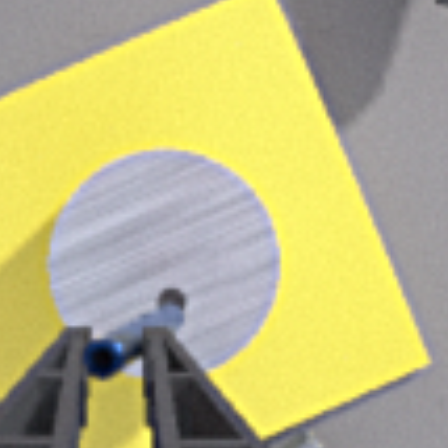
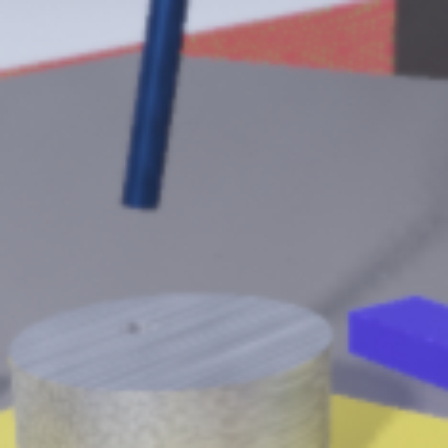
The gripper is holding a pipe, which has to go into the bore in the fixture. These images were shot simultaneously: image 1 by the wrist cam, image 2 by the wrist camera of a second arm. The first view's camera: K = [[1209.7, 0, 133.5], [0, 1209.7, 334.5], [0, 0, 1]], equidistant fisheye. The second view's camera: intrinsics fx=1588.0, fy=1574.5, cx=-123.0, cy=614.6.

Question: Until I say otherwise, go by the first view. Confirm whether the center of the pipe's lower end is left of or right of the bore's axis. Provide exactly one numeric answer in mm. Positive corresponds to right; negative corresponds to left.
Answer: -1.5
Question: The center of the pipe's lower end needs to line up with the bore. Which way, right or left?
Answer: Right
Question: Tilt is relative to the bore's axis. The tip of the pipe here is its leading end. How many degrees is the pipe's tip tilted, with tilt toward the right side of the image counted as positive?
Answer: 10°
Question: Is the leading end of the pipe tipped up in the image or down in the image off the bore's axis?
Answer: Down
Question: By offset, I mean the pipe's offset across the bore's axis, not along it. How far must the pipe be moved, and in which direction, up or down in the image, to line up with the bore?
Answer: 1.5 mm up
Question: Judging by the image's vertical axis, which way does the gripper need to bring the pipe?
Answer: Up
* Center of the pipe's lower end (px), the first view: [169, 318]
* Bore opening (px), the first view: [172, 302]
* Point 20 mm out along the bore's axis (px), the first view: [176, 311]
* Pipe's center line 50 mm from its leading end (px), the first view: [129, 342]
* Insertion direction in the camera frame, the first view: [-0.01, -0.13, 0.99]
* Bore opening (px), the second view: [138, 327]
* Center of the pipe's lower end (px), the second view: [139, 206]
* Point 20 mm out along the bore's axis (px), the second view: [134, 210]
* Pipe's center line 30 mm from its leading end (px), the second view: [167, 14]
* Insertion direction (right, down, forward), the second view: [0.11, 0.89, 0.45]
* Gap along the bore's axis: 20.2 mm
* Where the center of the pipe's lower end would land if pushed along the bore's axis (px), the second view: [143, 324]
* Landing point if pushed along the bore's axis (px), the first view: [165, 308]
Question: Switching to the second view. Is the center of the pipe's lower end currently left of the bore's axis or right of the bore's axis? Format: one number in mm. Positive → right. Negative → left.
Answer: 0.8
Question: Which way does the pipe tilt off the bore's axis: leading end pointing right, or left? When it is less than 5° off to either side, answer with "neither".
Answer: Left
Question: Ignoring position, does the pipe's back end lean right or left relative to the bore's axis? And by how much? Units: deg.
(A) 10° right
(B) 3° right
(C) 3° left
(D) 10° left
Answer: A
